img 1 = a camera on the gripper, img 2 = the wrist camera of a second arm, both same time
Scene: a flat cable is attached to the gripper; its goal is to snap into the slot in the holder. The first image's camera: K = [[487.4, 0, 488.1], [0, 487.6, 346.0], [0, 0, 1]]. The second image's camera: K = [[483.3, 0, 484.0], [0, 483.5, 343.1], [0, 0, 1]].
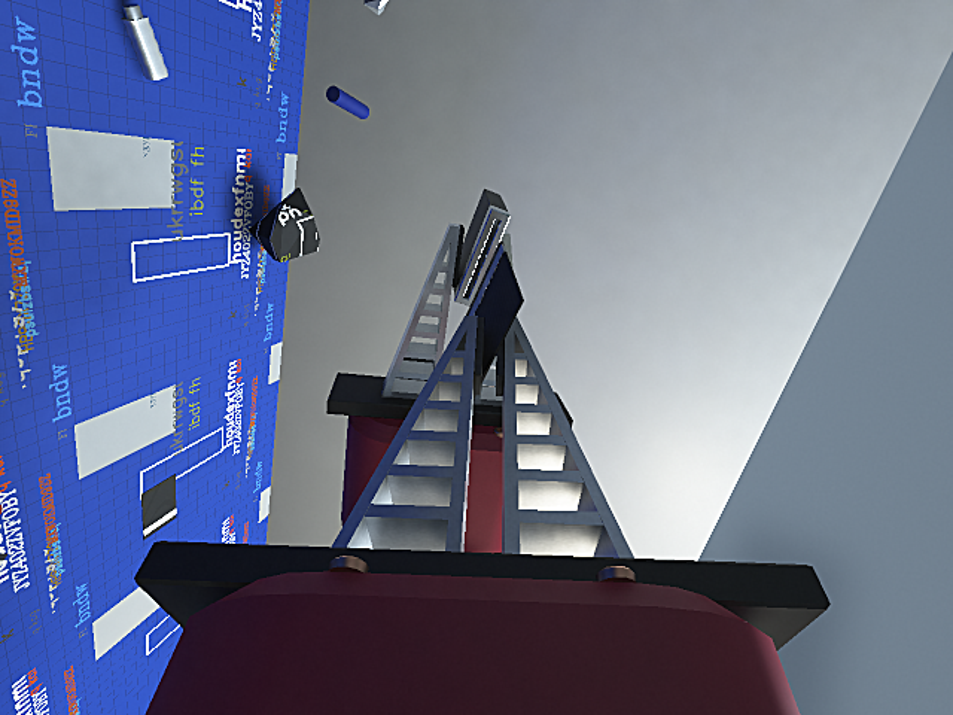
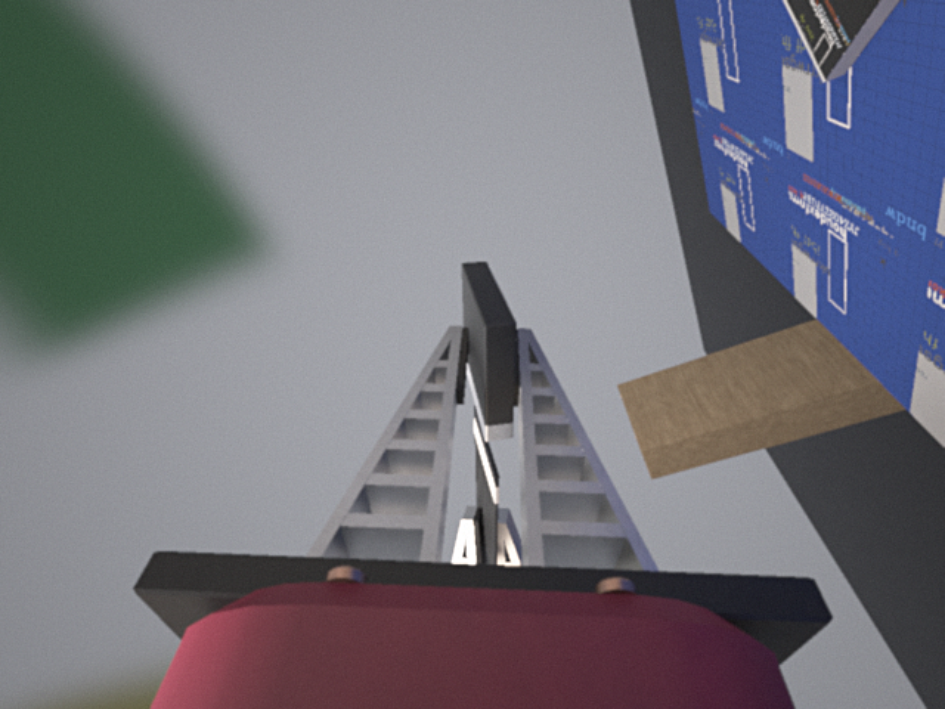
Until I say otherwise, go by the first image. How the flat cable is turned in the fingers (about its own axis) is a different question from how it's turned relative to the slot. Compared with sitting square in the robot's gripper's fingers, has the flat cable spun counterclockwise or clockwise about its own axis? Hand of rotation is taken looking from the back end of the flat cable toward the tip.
clockwise

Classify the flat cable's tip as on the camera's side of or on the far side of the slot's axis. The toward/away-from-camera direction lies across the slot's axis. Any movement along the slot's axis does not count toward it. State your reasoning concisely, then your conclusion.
The first image: tip at x=482, y=281, slot at x=481, y=260
The second image: tip at x=485, y=437, slot at x=486, y=397
Let g be the gap along the axis, d the offset away from the first image's camera, and s the offset to the right in the first image
s ≈ -0.9 mm
In the first image it looks 6.4 mm out along the axis: 0.33 g + 0.94 d + 0.01 s = 6.4
In the second image it looks 10.9 mm out along the axis: 0.79 g + 0.57 d - 0.23 s = 10.9
Solving: g = 11.5 mm, d = 2.8 mm
Final answer: far side
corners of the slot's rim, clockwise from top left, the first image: x=495, y=218, x=500, y=220, x=468, y=299, x=463, y=297
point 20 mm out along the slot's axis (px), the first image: x=486, y=283
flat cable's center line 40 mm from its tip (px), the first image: x=494, y=342
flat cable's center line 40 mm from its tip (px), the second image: x=485, y=532
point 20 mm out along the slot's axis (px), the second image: x=486, y=452
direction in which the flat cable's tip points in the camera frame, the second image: [0.00, -0.85, -0.52]
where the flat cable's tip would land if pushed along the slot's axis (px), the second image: x=485, y=403
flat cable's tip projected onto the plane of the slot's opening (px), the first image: x=480, y=268
